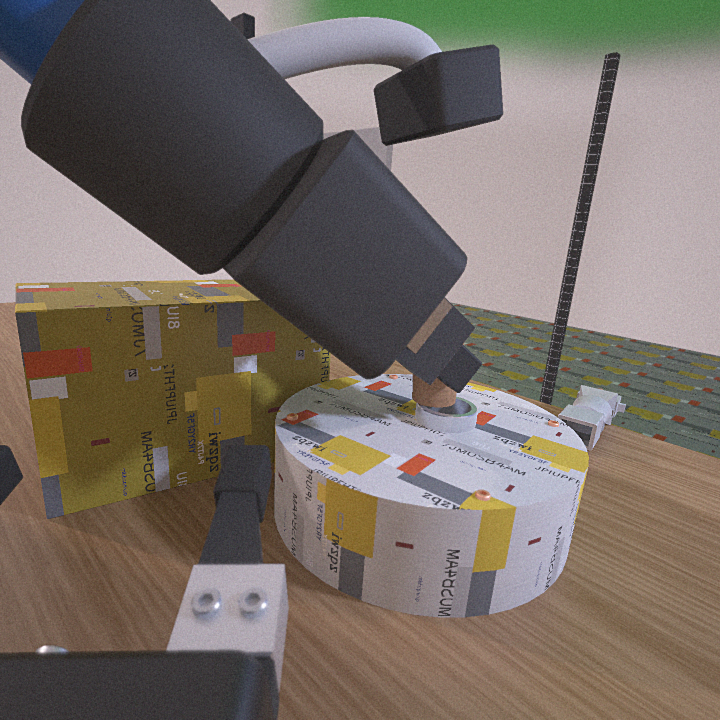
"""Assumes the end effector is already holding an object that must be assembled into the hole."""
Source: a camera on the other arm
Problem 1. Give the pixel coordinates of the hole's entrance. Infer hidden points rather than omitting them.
(447, 404)
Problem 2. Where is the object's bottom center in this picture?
(433, 399)
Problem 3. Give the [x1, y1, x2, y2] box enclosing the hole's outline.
[423, 396, 471, 414]
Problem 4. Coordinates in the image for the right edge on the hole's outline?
(471, 408)
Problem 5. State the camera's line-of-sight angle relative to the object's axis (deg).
69.2°
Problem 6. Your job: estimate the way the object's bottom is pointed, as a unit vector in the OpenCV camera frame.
[-0.04, 0.95, 0.30]
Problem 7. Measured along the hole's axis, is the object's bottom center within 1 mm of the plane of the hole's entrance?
yes
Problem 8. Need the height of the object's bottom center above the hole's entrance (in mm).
0 mm
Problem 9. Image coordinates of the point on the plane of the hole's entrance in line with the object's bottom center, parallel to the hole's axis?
(433, 400)
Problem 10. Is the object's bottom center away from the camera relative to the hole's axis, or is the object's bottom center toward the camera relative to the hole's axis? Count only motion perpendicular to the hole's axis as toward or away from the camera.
away
